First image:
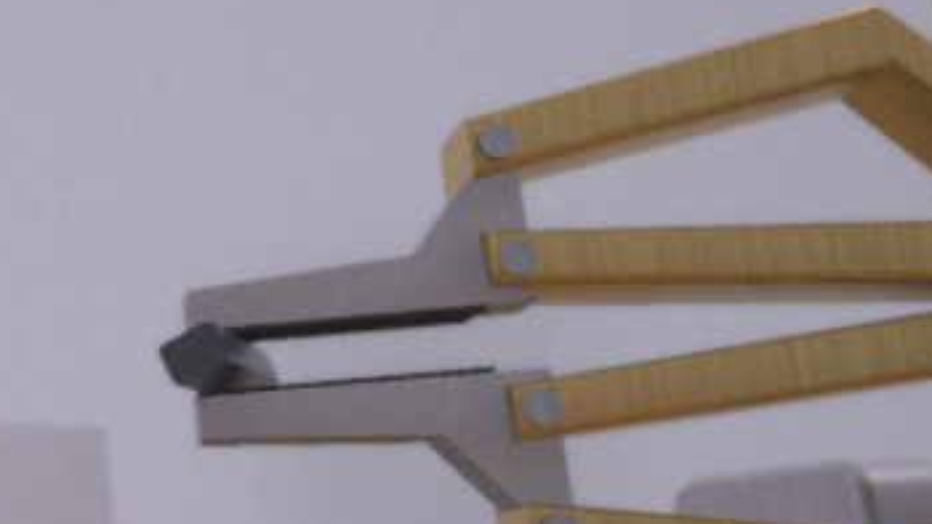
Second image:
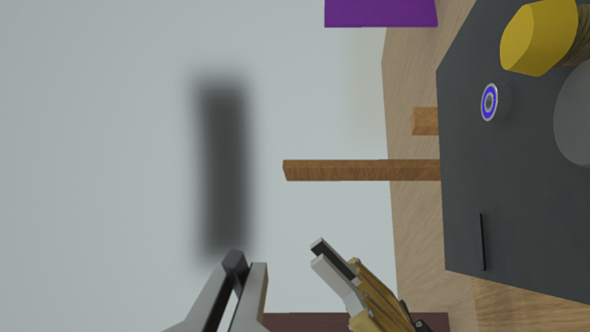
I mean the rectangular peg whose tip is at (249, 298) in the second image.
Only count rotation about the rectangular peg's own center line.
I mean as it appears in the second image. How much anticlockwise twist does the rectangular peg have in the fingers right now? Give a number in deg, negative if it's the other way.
-20
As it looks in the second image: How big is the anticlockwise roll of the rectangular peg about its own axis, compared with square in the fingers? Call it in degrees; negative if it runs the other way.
-20
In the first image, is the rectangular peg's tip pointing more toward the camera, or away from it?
Toward
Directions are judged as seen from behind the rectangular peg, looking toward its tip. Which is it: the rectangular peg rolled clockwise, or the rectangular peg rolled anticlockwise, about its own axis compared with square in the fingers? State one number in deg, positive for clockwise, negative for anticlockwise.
20
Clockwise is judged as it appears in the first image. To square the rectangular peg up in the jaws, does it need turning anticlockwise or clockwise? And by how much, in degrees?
20° clockwise
